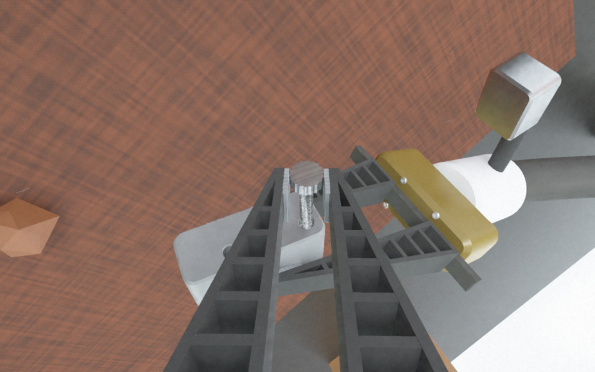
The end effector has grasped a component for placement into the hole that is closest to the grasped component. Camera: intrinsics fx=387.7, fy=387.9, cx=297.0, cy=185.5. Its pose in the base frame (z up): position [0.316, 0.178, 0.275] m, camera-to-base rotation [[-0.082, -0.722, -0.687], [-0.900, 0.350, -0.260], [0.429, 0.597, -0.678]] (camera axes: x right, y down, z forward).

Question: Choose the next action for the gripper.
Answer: Shift the component 3.4 mm away from the camera. Then guide it straight in.
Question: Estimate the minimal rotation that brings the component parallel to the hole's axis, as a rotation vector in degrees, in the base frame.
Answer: [0, -1, 0]
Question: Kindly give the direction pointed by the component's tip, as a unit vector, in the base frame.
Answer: [-0.99, 0.01, -0.14]
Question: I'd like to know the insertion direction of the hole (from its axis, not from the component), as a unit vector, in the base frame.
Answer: [-0.99, 0.00, -0.15]
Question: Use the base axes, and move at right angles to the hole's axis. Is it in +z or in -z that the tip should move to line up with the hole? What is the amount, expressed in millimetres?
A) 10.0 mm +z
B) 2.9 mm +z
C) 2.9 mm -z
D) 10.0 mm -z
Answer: C
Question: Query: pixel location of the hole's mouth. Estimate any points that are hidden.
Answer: (306, 221)
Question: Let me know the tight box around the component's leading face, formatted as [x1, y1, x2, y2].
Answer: [300, 219, 312, 229]
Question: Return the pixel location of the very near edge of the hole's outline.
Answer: (306, 227)
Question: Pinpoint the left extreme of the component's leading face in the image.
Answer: (300, 224)
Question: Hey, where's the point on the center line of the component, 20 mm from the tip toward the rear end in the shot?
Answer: (306, 199)
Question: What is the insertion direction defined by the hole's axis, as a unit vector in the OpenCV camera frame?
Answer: [0.02, 0.62, 0.78]
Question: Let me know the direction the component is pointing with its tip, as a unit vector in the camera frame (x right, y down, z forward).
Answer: [0.01, 0.63, 0.77]
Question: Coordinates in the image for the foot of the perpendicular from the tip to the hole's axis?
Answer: (306, 218)
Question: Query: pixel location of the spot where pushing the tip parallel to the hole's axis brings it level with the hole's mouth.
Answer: (306, 227)
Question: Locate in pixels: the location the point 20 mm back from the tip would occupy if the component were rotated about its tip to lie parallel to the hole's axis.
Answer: (306, 199)
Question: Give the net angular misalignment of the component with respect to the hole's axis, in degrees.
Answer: 1
